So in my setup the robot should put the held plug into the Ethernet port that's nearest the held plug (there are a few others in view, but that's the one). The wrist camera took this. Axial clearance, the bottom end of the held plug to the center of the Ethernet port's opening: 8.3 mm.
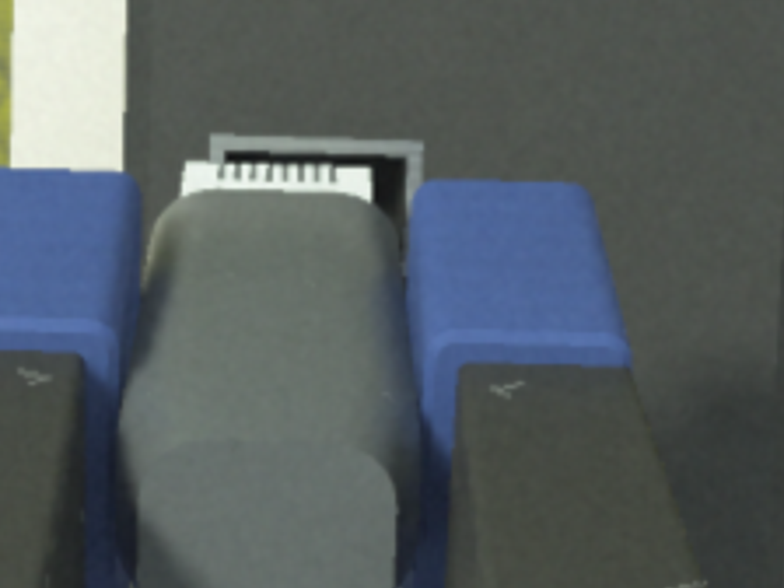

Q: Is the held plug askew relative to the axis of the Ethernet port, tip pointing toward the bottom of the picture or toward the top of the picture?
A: Up
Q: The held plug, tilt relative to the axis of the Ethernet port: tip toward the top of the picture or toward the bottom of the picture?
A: Up
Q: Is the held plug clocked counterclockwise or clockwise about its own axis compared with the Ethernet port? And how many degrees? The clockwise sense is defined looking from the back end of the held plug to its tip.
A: 0.0°
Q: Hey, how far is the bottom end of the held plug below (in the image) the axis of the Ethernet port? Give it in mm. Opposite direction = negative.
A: -0.7
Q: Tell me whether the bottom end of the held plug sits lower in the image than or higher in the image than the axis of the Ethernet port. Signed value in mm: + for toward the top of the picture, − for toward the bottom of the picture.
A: 0.7
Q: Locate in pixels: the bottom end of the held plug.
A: (276, 214)
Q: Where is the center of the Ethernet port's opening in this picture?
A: (314, 206)
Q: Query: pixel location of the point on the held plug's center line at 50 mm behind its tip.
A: (267, 528)
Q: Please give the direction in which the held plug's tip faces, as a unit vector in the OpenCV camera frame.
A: [-0.03, -0.27, 0.96]
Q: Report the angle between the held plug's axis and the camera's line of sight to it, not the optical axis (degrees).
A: 17.0°
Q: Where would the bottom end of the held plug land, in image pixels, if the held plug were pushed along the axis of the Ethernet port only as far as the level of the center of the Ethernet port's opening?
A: (277, 196)
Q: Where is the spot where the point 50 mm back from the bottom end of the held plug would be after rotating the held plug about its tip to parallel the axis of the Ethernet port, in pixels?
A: (267, 369)
